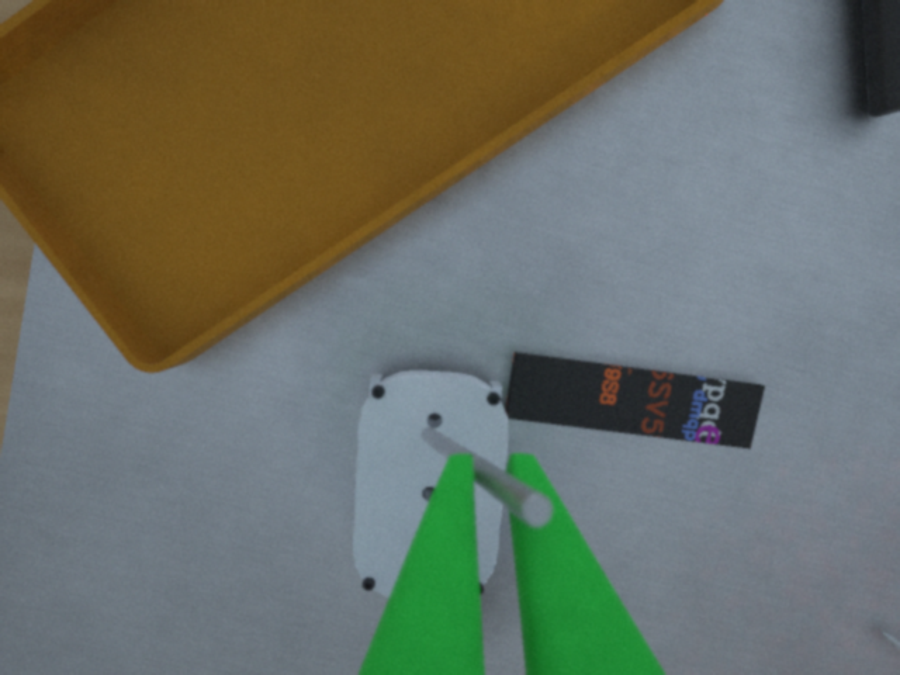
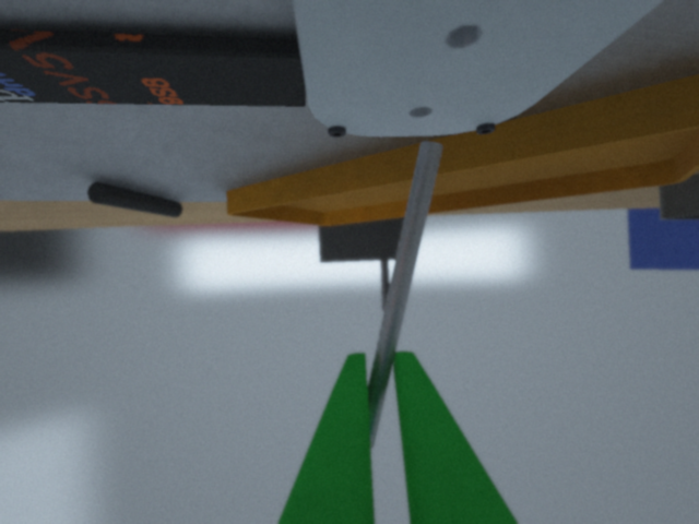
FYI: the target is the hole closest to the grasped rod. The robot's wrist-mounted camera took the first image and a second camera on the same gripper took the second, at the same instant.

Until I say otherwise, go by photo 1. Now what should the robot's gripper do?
Tilt the grasped rod's rear end 13° left and 11° away from the camera, pivoting on its leading end. Shift the grasped rod 2 mm right and 2 mm towards the camera. Then slide it straight in.
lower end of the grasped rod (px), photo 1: (428, 434)
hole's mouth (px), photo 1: (434, 420)
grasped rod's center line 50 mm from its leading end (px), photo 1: (490, 478)
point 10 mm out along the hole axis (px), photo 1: (434, 432)
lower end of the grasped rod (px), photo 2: (432, 143)
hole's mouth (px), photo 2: (420, 112)
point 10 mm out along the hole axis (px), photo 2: (422, 161)
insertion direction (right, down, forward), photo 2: [-0.04, -1.00, 0.01]
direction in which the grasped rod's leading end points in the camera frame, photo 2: [0.19, -0.97, -0.18]
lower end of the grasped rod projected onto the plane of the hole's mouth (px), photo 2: (430, 107)
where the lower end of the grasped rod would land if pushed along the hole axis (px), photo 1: (429, 426)
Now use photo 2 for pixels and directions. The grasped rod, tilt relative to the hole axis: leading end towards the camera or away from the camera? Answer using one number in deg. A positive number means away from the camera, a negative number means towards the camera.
-8
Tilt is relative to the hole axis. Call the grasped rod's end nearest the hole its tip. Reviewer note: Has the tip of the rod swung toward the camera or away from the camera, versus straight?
The tip has swung 8° toward the camera.
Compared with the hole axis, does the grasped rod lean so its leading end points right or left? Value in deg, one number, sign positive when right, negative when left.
+15
